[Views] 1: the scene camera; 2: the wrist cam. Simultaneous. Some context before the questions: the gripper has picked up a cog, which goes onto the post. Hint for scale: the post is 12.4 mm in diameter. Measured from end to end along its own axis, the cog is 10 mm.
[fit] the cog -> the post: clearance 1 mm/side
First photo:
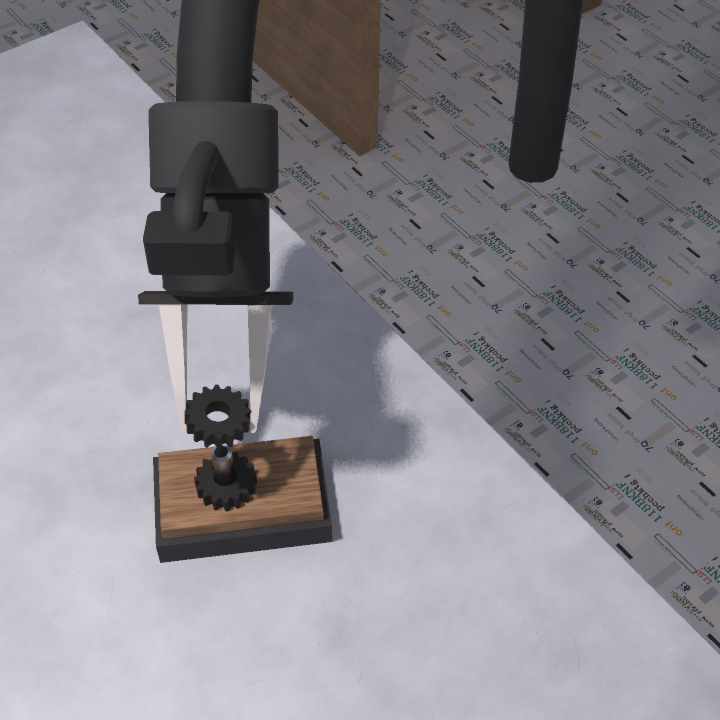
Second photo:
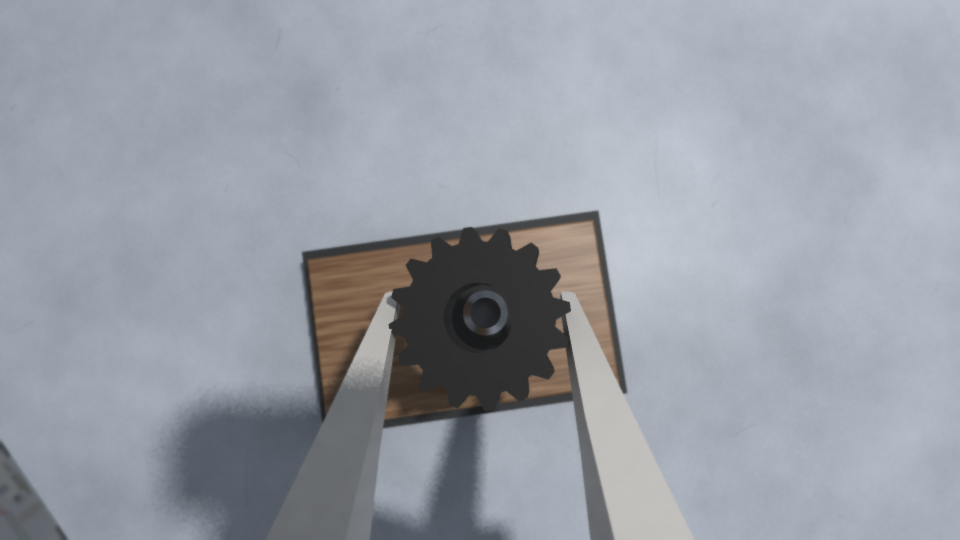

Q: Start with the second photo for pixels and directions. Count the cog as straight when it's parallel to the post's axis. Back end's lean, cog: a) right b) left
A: b

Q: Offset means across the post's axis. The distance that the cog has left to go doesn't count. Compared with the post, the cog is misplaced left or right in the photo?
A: Left

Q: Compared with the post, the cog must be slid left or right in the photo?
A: Right

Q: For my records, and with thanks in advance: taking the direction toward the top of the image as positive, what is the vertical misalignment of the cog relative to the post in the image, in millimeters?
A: -1.1 mm

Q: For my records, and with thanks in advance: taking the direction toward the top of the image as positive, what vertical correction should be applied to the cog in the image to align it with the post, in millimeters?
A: +1.1 mm
